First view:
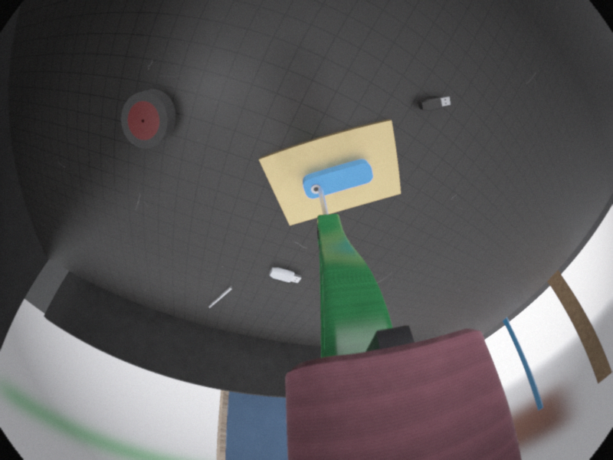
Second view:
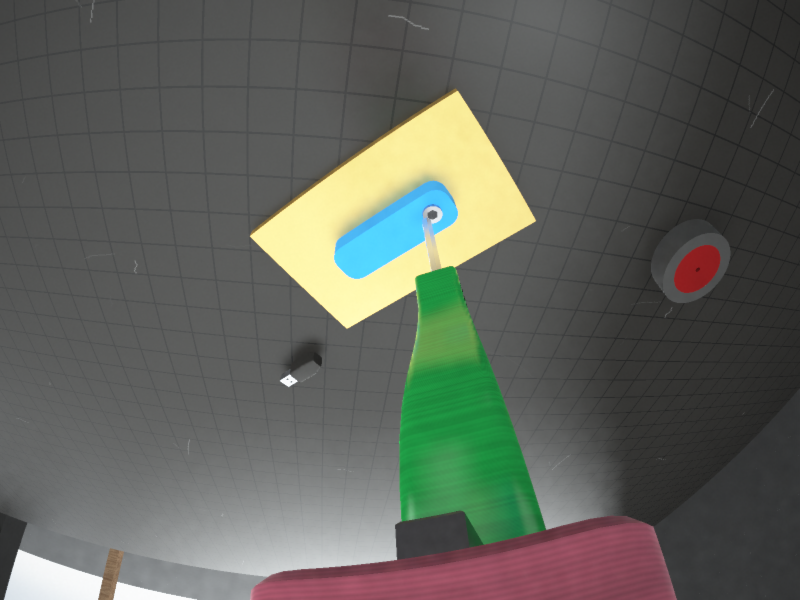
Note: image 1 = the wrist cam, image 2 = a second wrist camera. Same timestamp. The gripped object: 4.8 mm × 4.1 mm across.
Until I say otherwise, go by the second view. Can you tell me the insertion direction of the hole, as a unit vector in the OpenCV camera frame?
[-0.05, -0.63, 0.77]
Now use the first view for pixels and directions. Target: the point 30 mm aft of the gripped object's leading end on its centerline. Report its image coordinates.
(324, 207)
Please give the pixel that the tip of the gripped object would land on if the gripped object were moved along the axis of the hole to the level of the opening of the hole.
(320, 188)
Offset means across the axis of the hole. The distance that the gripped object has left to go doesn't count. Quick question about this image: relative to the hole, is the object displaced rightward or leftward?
It's displaced rightward.
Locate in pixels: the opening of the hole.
(316, 189)
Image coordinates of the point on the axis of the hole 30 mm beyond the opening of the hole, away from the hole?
(319, 207)
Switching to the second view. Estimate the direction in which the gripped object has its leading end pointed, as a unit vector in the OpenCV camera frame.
[-0.05, -0.63, 0.77]
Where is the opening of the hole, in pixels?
(432, 214)
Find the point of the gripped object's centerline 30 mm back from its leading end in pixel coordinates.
(433, 256)
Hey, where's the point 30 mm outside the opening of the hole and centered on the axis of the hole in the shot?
(440, 249)
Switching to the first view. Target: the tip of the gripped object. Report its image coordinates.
(320, 189)
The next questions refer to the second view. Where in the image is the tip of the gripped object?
(426, 221)
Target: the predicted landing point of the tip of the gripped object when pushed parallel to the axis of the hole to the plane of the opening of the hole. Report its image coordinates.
(425, 218)
